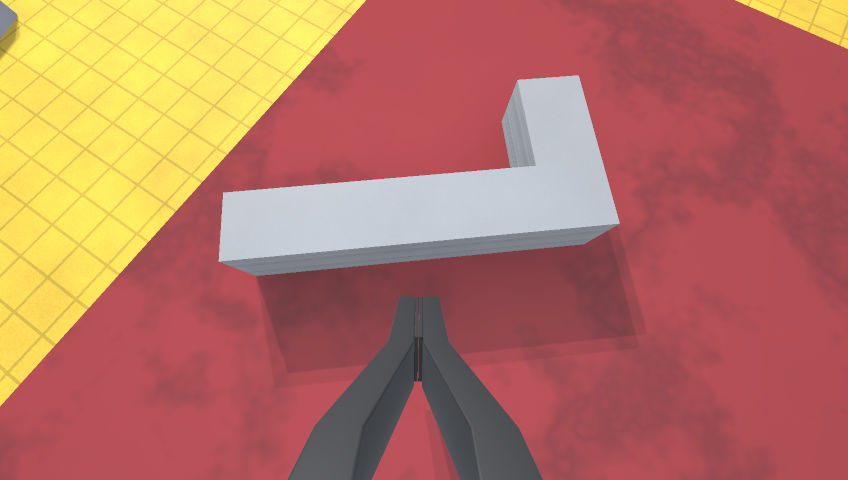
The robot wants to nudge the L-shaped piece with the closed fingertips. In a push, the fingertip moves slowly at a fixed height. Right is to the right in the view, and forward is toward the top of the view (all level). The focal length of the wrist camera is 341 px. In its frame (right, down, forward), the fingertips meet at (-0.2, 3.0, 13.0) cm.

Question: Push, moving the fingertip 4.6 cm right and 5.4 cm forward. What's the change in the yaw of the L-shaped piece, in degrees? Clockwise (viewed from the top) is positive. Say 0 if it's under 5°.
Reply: -13

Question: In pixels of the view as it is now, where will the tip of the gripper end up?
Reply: (525, 189)

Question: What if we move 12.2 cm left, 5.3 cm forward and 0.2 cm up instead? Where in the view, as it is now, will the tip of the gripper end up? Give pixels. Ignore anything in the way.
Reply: (124, 185)
